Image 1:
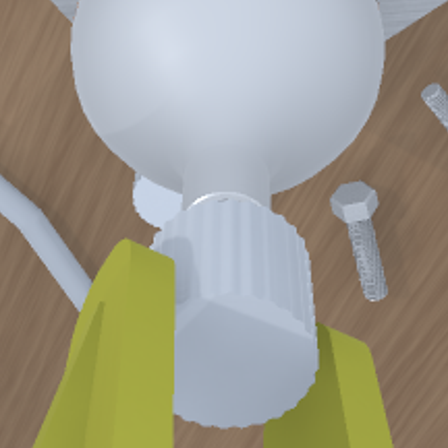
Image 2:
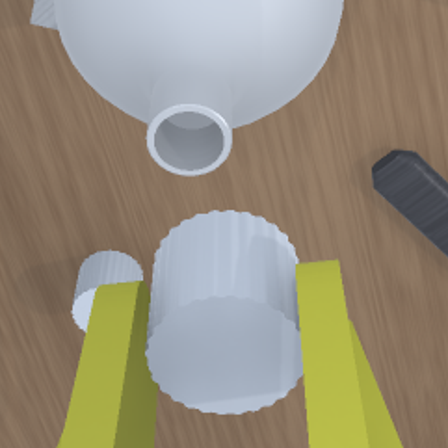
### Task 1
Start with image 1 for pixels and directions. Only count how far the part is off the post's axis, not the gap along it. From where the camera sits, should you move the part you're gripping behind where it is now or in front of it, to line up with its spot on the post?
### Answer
Behind
